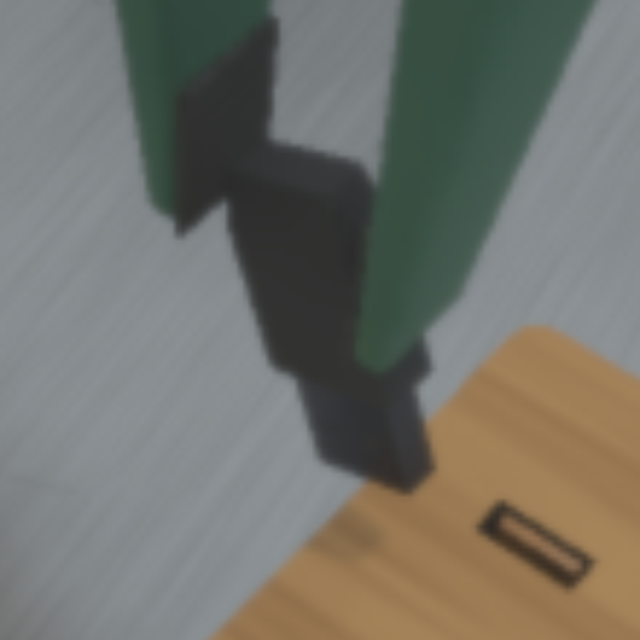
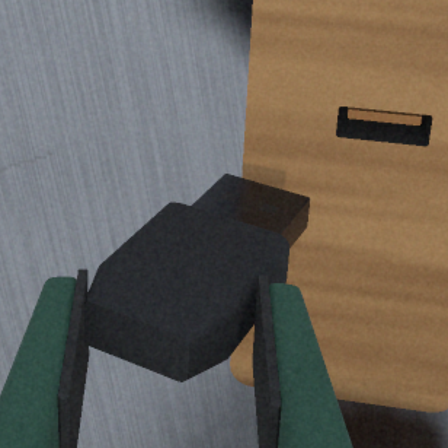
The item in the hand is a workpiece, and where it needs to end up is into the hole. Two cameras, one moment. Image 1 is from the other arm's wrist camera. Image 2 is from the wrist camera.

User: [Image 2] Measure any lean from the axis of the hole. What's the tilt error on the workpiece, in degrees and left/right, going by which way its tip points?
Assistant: 19° right
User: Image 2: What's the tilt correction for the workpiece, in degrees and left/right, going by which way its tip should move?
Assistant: 19° left
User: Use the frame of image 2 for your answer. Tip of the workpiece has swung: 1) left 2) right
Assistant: 2
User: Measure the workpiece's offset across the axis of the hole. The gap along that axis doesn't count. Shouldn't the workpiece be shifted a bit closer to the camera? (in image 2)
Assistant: Yes
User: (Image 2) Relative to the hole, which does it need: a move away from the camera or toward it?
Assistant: toward
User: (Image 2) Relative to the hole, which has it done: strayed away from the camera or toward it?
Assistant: away
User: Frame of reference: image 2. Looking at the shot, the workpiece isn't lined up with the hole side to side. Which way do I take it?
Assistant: Right
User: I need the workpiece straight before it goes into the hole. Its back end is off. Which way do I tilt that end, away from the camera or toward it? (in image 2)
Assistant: Away from the camera.
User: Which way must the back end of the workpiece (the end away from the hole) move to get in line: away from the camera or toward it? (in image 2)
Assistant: Away from the camera
